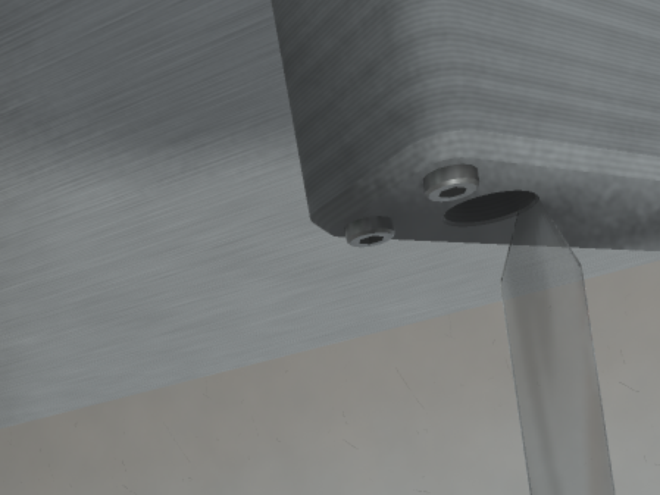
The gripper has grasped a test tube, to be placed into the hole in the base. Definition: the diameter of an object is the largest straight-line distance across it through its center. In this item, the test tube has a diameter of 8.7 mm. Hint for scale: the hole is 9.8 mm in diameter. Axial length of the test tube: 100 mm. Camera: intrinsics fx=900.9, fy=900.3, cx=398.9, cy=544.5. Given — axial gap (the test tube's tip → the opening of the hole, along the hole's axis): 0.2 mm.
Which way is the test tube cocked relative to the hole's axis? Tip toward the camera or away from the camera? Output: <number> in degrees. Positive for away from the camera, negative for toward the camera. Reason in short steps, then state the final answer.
Tip at (530, 203)
20 mm back along its center line: (557, 389)
If it were straight, that would be at (561, 390)
The difference has a component of 1.5 px toward the camera
At about 0.85 px/mm, that's 1.5 / 0.85 = 1.8 mm
Its back end leans asin(1.8 / 20) = 5° that way, so its tip points away from the camera
=> 5

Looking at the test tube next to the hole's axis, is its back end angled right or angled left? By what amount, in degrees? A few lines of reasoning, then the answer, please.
Tip at (530, 203)
20 mm back along its center line: (557, 389)
If it were straight, that would be at (561, 390)
The difference has a component of 4.3 px left
At about 9.65 px/mm, that's 4.3 / 9.65 = 0.4 mm
Its back end leans asin(0.4 / 20) = 1° that way, so its tip points right
=> Left, 1°

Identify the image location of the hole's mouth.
(490, 209)

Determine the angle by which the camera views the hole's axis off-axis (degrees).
74°

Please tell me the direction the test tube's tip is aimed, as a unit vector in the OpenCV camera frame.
[-0.14, -0.99, 0.03]

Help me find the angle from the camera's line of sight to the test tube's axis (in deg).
69°

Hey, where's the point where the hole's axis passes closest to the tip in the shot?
(490, 211)

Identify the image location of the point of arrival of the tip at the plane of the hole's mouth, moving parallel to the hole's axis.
(529, 200)
